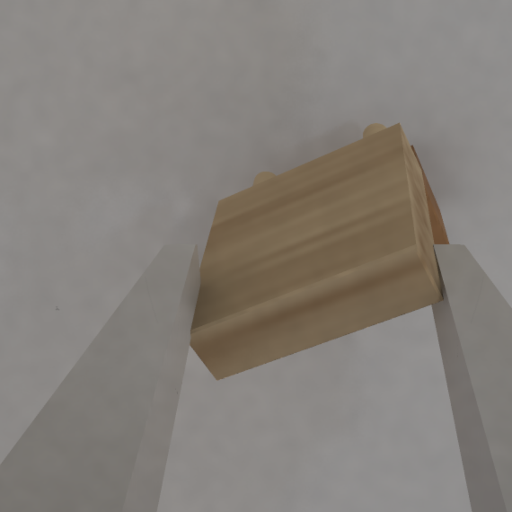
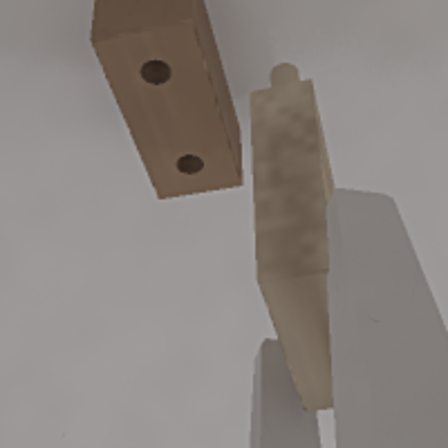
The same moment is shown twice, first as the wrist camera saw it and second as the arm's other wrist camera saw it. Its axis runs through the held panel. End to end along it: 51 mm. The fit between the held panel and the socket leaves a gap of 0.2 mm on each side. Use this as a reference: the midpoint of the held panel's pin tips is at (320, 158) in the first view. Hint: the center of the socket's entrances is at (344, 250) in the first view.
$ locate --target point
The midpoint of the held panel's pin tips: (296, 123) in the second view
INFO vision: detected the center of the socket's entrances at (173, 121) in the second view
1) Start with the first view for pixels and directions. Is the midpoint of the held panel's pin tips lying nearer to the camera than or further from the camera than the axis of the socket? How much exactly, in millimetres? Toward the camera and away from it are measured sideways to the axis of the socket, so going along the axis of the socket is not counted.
23.0 mm nearer
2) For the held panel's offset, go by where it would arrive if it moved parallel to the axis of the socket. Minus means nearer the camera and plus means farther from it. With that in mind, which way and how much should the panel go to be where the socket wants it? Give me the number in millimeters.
+23.0 mm
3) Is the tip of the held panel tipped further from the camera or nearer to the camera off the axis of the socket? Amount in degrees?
1 deg nearer
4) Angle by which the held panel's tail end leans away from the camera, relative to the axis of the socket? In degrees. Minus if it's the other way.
1
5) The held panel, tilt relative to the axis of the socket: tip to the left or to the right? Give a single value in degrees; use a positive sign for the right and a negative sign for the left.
2
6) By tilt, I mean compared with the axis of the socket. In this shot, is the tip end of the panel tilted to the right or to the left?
It's tilted to the right.
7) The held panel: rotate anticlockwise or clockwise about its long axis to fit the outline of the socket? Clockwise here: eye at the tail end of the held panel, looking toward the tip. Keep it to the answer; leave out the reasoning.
clockwise
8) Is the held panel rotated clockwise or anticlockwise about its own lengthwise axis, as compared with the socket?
anticlockwise
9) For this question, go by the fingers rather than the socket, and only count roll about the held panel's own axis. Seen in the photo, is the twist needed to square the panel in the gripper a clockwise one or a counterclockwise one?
It's a clockwise twist.
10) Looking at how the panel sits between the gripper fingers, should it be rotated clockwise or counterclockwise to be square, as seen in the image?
Clockwise
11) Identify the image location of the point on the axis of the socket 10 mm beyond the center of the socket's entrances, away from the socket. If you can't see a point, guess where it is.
(345, 275)
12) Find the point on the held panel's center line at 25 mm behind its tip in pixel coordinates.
(315, 223)
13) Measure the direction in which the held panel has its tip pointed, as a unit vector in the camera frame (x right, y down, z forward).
[0.04, -0.57, 0.82]
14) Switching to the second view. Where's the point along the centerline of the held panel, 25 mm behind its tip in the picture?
(305, 221)
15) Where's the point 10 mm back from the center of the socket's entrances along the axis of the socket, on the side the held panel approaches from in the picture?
(172, 159)
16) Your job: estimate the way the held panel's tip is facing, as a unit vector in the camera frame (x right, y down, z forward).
[0.01, -0.79, 0.61]
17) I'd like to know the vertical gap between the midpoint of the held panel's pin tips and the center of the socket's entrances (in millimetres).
1.7
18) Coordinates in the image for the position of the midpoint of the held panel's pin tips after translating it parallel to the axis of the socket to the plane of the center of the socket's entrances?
(296, 117)
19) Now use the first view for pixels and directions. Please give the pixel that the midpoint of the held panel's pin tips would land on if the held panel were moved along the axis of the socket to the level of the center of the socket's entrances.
(320, 154)
